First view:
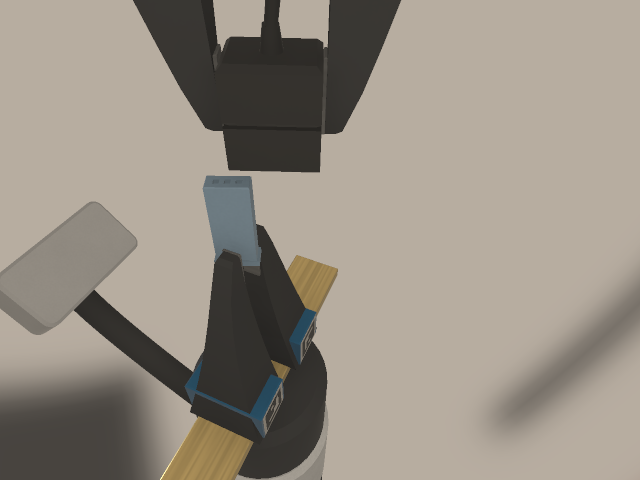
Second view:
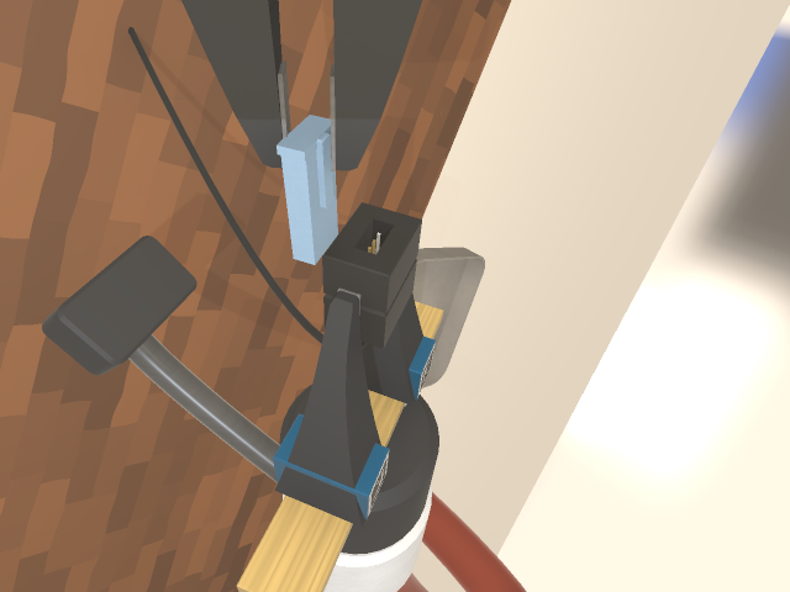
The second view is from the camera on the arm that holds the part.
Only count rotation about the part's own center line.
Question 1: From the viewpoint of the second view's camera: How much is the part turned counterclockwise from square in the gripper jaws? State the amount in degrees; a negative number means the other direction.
-23

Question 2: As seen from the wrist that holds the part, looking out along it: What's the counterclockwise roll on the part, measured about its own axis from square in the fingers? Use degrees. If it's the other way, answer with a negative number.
-23

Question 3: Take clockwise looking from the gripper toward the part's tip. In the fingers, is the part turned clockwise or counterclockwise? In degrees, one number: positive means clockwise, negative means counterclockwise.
23
